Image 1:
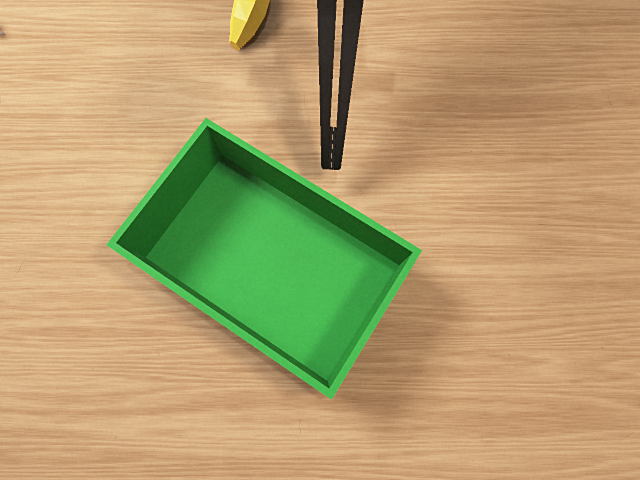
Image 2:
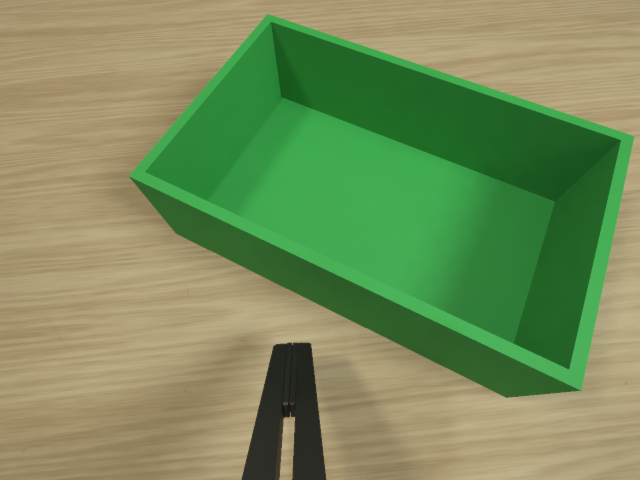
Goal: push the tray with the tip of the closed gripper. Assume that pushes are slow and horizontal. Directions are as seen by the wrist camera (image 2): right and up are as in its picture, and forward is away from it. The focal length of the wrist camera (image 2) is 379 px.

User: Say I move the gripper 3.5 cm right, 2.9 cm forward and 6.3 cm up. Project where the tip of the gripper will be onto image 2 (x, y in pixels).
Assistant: (380, 179)

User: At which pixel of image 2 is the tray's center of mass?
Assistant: (375, 198)

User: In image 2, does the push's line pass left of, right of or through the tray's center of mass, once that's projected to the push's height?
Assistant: Through it

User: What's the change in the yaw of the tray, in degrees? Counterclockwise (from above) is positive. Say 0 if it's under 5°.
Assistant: 0
